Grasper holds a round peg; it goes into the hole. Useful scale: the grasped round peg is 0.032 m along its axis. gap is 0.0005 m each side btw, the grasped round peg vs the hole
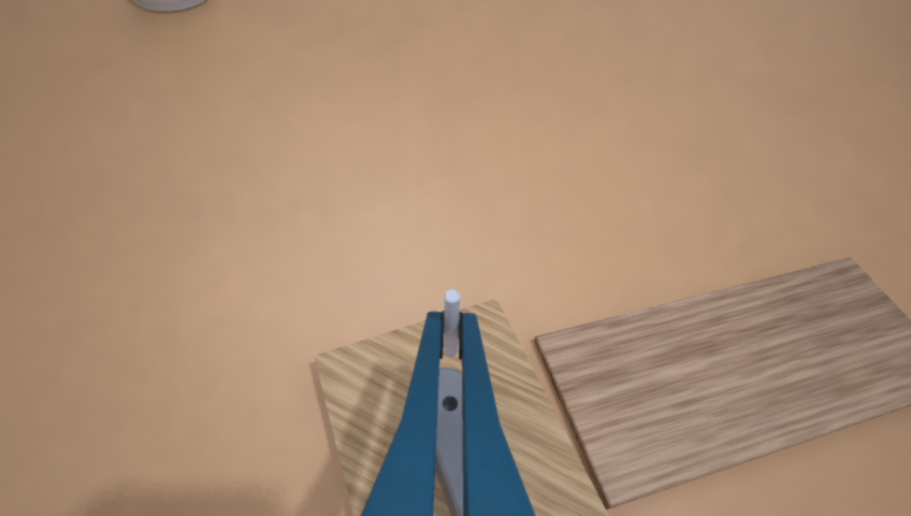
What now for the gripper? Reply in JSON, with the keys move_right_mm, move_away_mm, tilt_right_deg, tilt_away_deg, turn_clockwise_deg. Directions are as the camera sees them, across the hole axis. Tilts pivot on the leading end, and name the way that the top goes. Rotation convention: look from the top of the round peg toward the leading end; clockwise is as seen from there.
{"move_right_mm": 1.5, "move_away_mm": -8.6, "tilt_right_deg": 2, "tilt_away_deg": 0, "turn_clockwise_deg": 0}
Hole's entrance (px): [450, 403]
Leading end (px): [451, 351]
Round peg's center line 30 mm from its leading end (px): [451, 298]
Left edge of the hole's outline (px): [442, 402]
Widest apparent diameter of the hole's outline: 16 px
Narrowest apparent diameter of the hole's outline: 15 px
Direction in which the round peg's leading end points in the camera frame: [-0.01, 0.60, 0.80]
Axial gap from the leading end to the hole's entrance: 19 mm
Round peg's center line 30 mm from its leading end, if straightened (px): [456, 298]
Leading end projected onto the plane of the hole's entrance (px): [448, 377]
